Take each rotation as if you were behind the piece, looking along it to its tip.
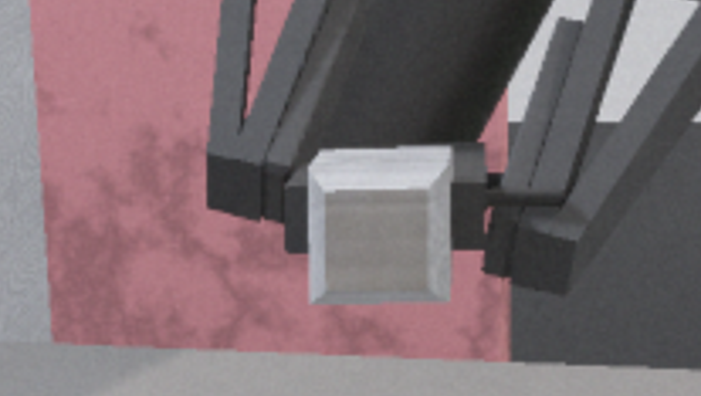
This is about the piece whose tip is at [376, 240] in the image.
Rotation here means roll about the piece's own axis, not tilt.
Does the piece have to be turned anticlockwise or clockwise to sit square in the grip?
Anticlockwise
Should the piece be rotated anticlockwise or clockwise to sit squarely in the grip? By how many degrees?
14 deg anticlockwise
